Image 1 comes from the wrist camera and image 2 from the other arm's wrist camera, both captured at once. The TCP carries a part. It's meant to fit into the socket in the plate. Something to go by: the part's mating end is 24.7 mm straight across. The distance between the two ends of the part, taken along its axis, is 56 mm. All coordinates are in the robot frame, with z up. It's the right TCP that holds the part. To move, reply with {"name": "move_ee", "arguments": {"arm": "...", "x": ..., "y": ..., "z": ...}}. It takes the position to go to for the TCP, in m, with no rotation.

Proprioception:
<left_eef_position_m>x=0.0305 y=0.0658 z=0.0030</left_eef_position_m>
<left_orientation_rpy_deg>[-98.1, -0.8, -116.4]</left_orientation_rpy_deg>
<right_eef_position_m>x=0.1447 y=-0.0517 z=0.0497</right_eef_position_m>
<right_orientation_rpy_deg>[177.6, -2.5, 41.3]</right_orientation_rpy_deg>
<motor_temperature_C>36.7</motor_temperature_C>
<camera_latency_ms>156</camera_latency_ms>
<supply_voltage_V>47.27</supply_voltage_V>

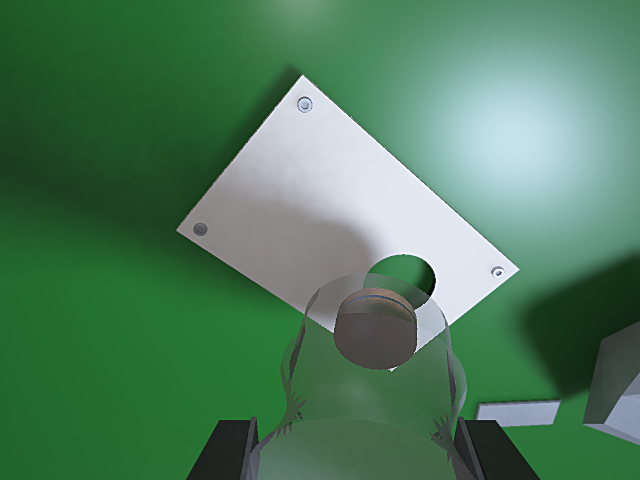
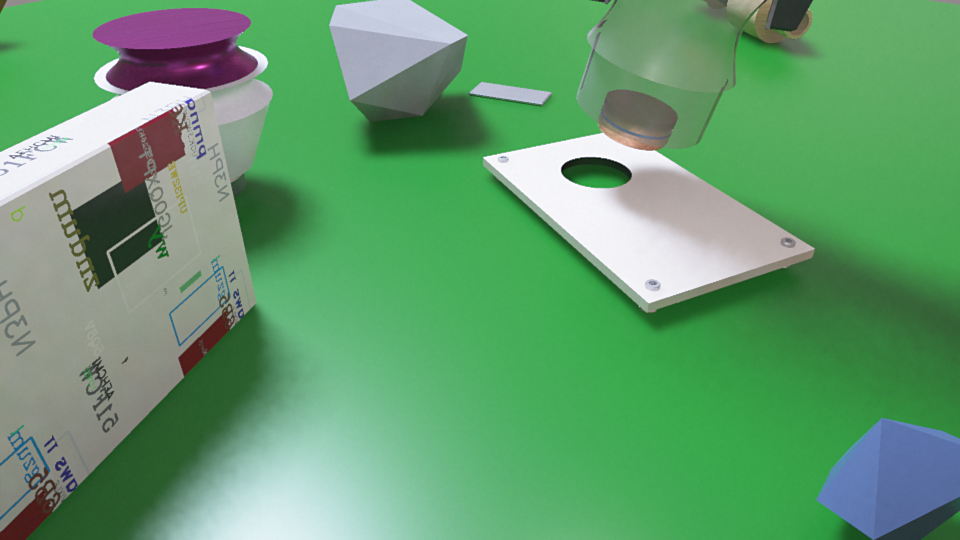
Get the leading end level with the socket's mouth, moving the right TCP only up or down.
{"name": "move_ee", "arguments": {"arm": "right", "x": 0.1447, "y": -0.0517, "z": 0.0331}}

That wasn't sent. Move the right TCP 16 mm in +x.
{"name": "move_ee", "arguments": {"arm": "right", "x": 0.1607, "y": -0.0517, "z": 0.0497}}
